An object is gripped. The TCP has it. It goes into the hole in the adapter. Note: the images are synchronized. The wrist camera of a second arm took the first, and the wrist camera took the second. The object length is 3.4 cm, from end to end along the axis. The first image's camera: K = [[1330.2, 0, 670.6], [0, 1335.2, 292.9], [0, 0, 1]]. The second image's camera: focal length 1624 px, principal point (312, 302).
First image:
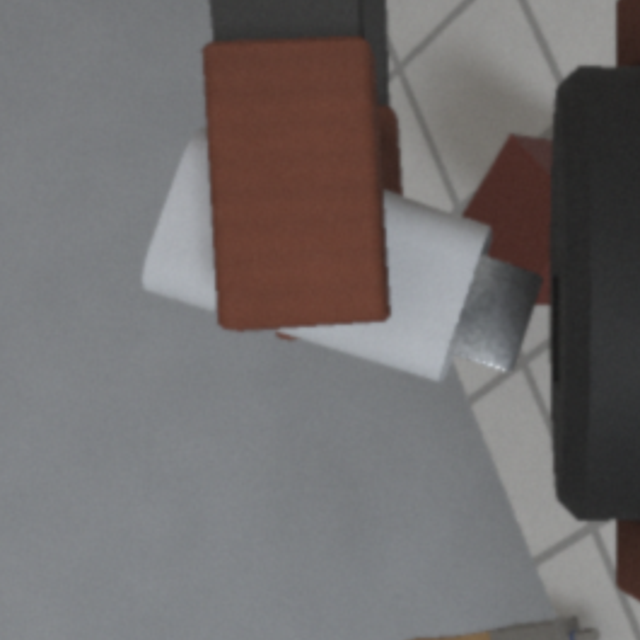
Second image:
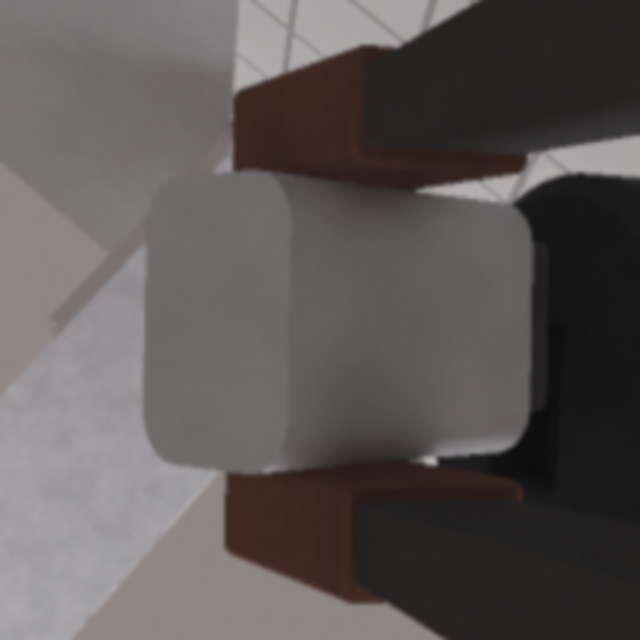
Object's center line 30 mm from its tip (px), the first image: (236, 231)
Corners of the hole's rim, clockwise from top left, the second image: (496, 314), (565, 323), (554, 497), (487, 478)
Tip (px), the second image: (504, 326)

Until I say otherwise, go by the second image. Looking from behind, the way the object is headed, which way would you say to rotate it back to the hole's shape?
Clockwise.
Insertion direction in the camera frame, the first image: [0.99, 0.00, 0.12]
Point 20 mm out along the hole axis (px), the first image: (343, 330)

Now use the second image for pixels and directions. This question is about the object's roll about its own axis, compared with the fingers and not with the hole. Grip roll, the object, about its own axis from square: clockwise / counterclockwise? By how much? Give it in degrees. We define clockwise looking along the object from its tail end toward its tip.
0°

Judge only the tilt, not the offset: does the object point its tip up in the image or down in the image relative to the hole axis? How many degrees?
Up, 1°
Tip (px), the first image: (526, 327)
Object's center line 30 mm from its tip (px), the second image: (257, 322)

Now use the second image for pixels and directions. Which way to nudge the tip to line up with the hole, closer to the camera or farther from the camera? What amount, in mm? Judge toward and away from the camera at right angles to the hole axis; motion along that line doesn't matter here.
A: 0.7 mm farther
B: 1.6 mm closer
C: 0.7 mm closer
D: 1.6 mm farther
A

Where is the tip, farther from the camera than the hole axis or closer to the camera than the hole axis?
Closer

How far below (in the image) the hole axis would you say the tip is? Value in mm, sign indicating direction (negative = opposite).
-6.8

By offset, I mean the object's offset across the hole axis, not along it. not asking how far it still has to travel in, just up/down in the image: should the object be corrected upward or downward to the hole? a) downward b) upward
a
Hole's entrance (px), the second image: (524, 403)
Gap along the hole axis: 2.7 mm
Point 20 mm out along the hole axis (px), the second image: (326, 402)
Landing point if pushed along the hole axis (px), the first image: (553, 327)
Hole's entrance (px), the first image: (556, 329)

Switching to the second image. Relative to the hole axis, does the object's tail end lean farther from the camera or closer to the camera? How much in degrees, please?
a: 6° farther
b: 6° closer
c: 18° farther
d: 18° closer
d

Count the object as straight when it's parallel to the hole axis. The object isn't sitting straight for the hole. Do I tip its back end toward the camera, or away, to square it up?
Away
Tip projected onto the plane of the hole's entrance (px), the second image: (530, 327)

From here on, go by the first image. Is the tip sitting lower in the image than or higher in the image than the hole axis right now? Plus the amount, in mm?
Higher, 0.3 mm
